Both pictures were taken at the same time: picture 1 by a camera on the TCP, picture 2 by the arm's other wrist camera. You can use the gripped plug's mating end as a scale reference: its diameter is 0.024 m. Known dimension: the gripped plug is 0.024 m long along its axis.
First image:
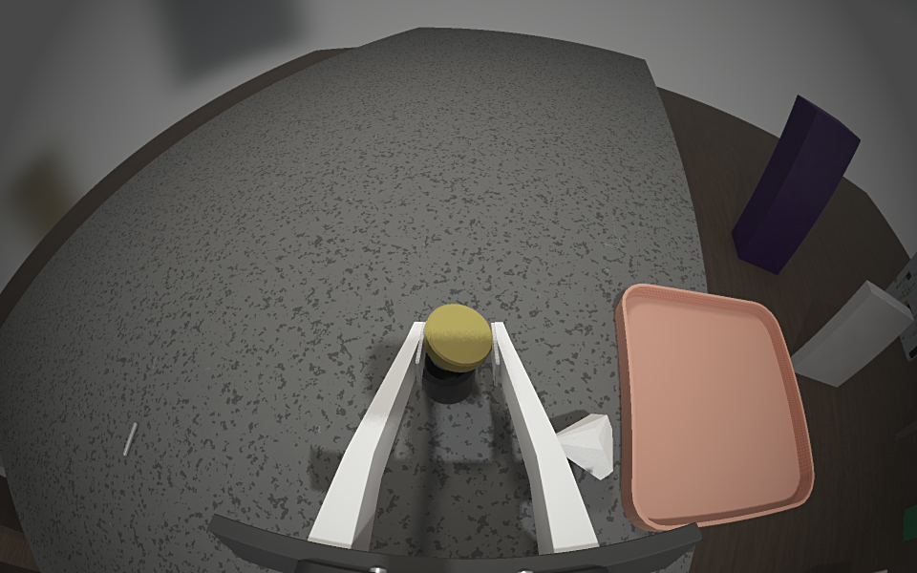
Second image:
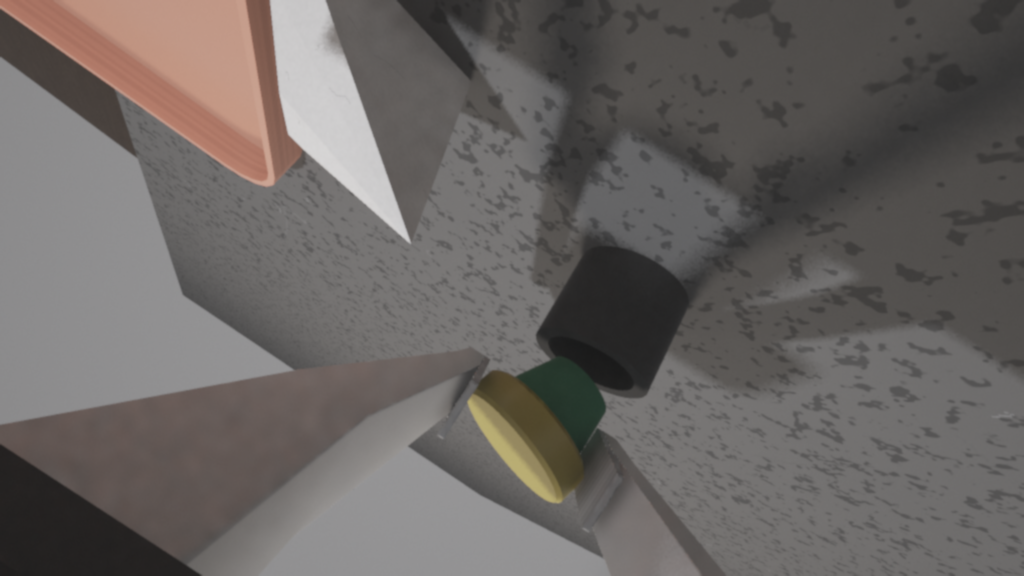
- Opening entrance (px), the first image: (446, 359)
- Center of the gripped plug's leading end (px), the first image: (446, 354)
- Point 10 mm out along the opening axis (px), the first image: (446, 350)
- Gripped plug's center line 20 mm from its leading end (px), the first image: (458, 336)
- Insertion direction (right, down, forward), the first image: [0.00, 0.65, 0.76]
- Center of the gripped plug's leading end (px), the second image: (579, 385)
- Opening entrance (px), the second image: (589, 364)
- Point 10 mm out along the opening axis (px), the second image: (572, 397)
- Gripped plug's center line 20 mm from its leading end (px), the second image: (520, 437)
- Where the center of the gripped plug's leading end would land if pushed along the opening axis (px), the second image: (590, 364)
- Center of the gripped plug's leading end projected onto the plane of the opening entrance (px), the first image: (446, 359)

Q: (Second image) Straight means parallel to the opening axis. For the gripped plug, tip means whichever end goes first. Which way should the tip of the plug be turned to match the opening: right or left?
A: Left

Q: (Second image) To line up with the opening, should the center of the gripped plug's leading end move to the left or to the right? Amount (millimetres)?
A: Left, 0.2 mm

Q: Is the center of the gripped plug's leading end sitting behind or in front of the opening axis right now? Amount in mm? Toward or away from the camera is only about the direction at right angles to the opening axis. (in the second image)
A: 0.0 mm

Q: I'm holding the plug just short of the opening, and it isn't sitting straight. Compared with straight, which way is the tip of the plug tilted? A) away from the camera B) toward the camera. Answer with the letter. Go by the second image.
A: A

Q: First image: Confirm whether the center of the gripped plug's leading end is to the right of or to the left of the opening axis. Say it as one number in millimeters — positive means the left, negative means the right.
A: 0.2
